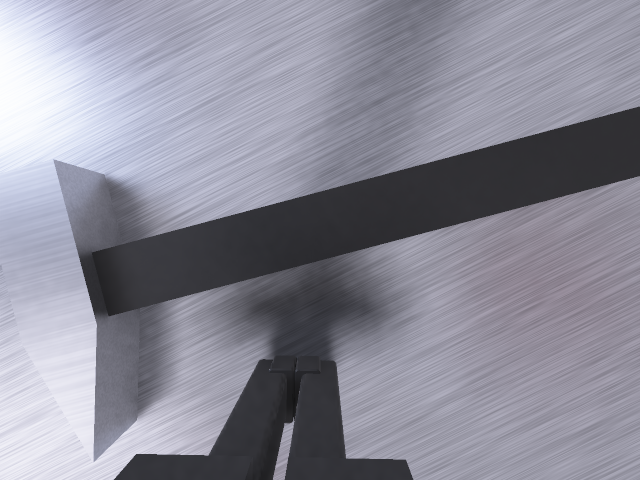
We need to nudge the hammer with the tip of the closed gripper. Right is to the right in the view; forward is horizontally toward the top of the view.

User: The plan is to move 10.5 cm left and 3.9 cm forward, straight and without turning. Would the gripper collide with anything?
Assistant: Yes.
